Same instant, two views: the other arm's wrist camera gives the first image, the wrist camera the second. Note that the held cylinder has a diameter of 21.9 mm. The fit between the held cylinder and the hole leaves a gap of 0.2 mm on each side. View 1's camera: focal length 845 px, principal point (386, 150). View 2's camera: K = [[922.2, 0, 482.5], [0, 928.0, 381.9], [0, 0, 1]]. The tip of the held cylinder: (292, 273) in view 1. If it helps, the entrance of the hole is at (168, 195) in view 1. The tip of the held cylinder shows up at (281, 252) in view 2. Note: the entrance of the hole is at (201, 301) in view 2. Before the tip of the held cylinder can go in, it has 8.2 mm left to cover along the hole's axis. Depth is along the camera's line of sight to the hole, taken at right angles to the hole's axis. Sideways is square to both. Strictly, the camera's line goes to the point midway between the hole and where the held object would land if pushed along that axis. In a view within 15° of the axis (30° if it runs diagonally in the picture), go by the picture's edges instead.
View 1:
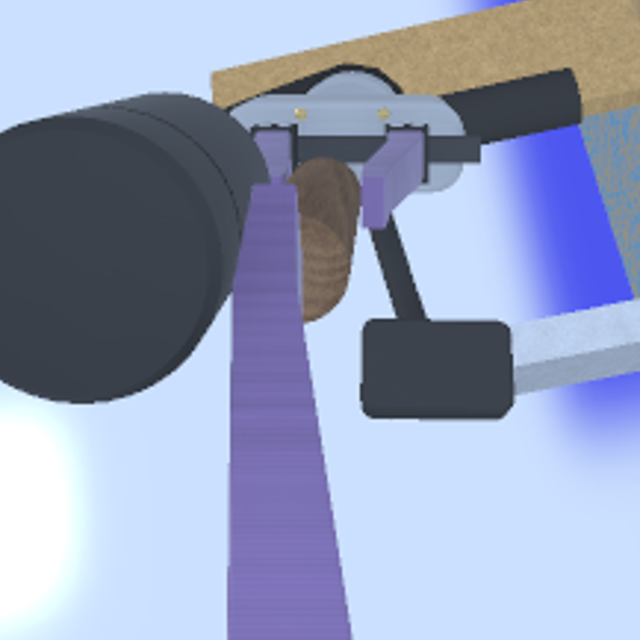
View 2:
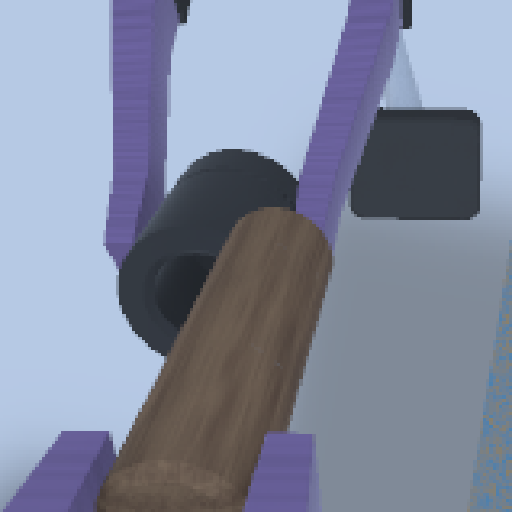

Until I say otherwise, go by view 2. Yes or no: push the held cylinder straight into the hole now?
No. Shift the held cylinder 11.1 mm to the left and 24.6 mm away from the viewer. Then push it straight in.
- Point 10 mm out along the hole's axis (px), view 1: (181, 185)
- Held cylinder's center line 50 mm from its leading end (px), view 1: (314, 218)
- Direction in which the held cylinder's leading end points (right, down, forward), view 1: [0.00, 0.13, -0.99]
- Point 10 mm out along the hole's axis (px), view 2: (190, 324)
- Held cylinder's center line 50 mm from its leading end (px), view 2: (229, 389)
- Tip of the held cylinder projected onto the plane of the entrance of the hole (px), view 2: (288, 235)
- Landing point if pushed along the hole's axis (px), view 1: (287, 285)
